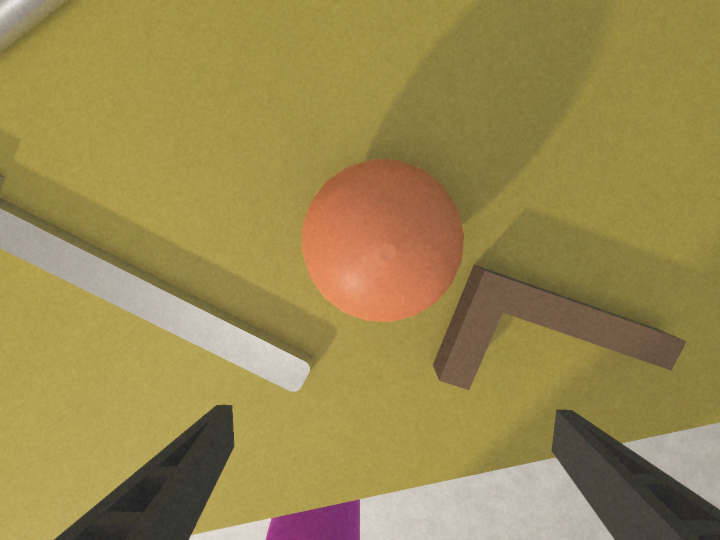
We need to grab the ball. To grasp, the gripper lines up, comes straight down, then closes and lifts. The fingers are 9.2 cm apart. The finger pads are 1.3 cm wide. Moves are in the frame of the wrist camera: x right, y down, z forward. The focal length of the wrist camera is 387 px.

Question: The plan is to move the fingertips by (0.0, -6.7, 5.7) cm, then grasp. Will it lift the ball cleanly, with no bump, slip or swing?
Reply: Yes.

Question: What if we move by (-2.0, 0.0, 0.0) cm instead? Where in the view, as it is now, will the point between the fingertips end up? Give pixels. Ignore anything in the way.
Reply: (323, 428)

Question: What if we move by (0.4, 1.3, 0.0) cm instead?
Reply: (407, 474)

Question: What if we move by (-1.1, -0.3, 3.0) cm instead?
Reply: (357, 384)

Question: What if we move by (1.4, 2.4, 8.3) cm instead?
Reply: (406, 408)

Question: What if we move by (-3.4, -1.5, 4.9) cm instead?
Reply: (300, 343)

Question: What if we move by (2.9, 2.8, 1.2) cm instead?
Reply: (482, 500)
